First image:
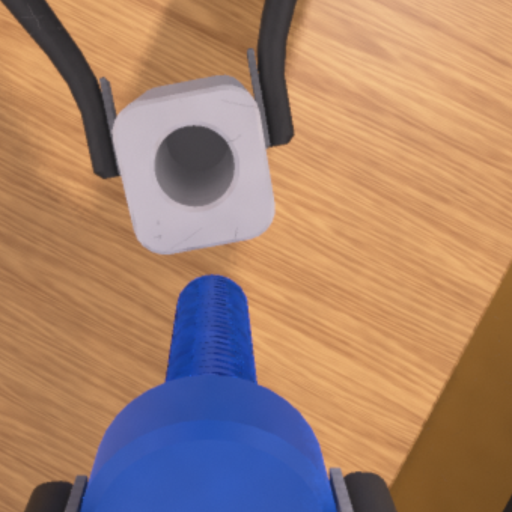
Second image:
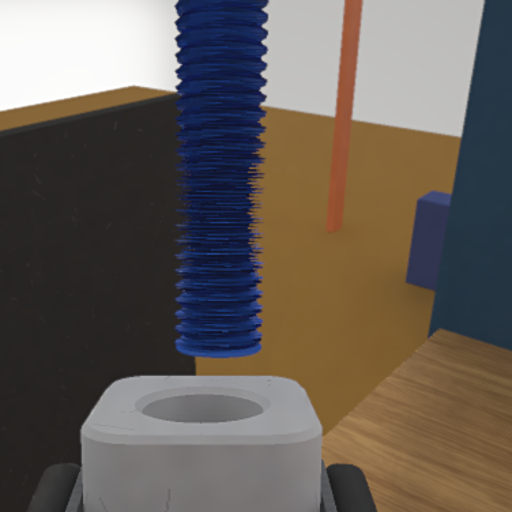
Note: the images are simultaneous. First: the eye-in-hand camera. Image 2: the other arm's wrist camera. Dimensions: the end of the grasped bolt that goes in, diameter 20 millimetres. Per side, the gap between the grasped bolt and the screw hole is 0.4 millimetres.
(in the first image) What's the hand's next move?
Move the grasped bolt 4 mm to the left and 37 mm toward the top of the picture. Then slide it straight in.
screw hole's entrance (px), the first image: [194, 167]
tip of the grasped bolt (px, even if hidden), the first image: [212, 307]
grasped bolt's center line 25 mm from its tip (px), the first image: [211, 341]
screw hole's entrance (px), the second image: [202, 403]
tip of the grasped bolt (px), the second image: [218, 349]
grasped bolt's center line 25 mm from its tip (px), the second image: [219, 237]
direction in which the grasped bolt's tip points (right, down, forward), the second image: [-0.01, 0.99, 0.16]
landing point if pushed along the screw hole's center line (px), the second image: [218, 357]
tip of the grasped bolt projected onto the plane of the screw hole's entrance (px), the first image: [212, 305]

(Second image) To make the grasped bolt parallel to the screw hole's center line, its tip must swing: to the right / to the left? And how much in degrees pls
right, 1°

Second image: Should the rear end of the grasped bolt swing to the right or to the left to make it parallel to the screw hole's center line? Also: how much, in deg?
left, 1°
